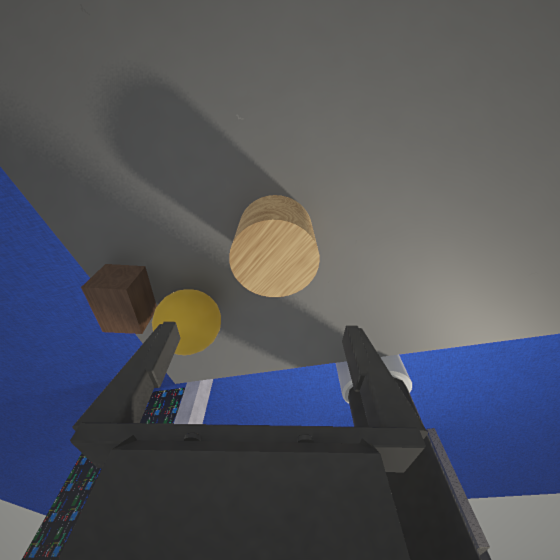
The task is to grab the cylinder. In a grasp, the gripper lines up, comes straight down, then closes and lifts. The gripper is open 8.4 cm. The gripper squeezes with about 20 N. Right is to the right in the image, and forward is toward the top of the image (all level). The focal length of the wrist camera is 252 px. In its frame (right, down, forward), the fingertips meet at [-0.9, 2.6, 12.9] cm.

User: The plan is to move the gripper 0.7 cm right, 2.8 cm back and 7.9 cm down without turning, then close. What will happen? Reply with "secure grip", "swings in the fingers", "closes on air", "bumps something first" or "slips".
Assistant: slips

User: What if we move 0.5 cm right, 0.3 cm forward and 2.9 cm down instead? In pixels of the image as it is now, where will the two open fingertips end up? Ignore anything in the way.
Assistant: [201, 289] and [342, 292]

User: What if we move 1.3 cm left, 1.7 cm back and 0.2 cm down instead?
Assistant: [164, 348] and [315, 350]
